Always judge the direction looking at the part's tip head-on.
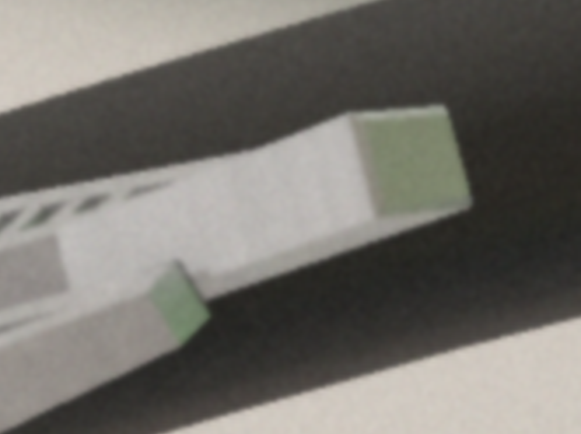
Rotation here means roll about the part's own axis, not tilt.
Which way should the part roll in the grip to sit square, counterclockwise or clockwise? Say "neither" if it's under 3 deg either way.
Counterclockwise
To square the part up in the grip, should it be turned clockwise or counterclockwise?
Counterclockwise
